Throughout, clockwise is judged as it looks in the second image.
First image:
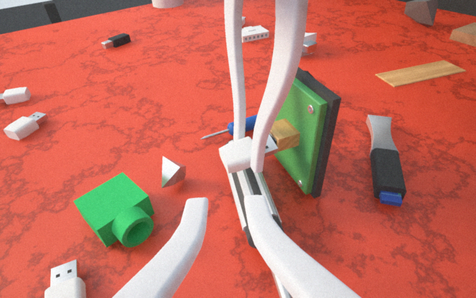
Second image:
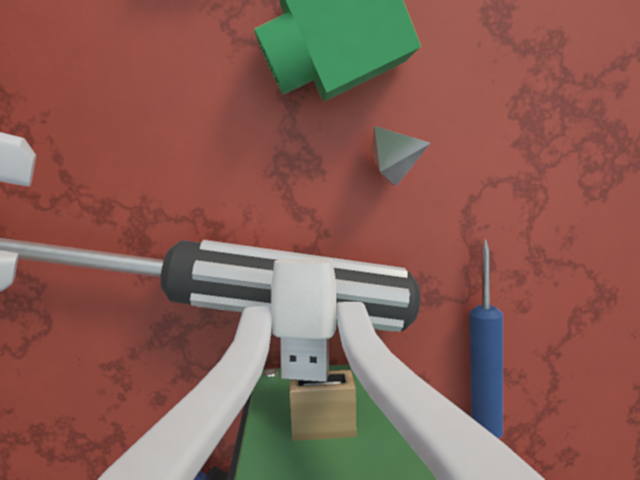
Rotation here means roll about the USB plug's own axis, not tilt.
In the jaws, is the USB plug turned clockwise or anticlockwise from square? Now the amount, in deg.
clockwise, 12.7°
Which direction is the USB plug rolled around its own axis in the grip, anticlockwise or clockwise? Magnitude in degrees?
clockwise, 12.7°
